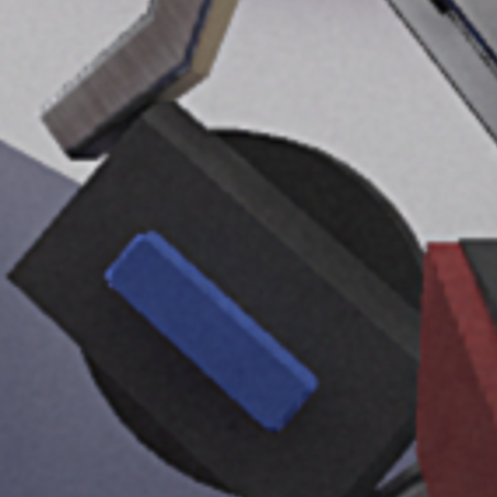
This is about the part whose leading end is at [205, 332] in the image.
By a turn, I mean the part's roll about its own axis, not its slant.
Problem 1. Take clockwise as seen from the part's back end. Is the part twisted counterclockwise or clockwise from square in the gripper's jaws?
clockwise
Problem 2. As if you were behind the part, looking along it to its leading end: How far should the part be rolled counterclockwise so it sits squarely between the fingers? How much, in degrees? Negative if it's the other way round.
+13
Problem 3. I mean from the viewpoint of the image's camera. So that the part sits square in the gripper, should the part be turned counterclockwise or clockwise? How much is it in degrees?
13 deg clockwise
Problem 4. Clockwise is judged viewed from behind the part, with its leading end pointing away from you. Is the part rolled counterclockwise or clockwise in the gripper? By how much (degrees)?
13 deg clockwise
